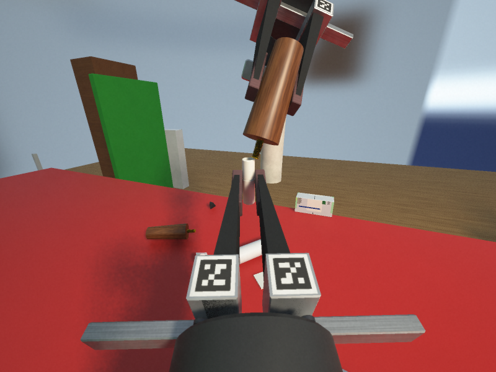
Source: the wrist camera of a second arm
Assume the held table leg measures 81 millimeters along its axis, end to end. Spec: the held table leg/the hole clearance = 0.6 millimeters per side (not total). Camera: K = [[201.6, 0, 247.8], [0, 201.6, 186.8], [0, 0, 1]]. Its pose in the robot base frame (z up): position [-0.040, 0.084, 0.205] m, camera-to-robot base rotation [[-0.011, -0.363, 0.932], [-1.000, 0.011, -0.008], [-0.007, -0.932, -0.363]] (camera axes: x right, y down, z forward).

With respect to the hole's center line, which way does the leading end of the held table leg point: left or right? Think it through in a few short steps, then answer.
Leading end at [254, 158]
50 mm back along its center line: [275, 91]
If it were straight, that would be at [255, 83]
The difference has a component of 22.1 px right
At about 1.47 px/mm, that's 22.1 / 1.47 = 15.0 mm
Its rear end leans asin(15.0 / 50) = 17° that way, so its leading end points left
=> left

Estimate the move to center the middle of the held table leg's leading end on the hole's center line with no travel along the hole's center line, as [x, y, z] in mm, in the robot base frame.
[2.8, 4.9, 0.1]

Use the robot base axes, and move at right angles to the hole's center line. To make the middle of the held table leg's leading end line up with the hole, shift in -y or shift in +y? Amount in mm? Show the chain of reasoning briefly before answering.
Move right ≈ -5.0 mm, along [-0.03, -1.00, 0.00]
Move away from the camera ≈ 2.7 mm, along [1.00, -0.02, 0.06]
y: -5.0 × -1.0 + 2.7 × -0.02 = 4.9 mm
=> +y, 4.9 mm

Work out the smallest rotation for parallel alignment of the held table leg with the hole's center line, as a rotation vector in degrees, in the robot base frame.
[-18, -17, -1]

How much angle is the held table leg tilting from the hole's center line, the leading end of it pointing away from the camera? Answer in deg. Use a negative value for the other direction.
-18

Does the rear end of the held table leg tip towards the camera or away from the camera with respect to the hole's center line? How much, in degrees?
away, 18°
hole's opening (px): [248, 158]
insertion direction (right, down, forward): [0.01, 0.91, 0.42]
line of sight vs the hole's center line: 73°
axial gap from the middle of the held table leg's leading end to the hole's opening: 1.3 mm
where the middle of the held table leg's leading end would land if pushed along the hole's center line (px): [254, 159]
